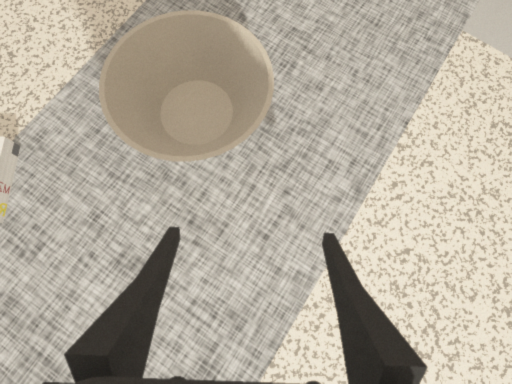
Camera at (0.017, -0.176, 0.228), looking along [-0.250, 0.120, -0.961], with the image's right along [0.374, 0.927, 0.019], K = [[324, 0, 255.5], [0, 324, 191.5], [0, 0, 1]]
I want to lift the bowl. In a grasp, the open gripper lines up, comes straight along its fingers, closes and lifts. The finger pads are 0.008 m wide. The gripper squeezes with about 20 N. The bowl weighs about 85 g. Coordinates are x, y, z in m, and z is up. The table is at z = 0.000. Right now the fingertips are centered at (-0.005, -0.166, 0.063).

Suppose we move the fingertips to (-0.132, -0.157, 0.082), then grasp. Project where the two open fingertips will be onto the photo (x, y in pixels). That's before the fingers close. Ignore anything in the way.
(116, 8) and (248, 14)

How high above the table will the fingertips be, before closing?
0.082 m

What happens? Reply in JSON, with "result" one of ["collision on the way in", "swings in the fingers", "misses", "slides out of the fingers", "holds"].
{"result": "misses"}
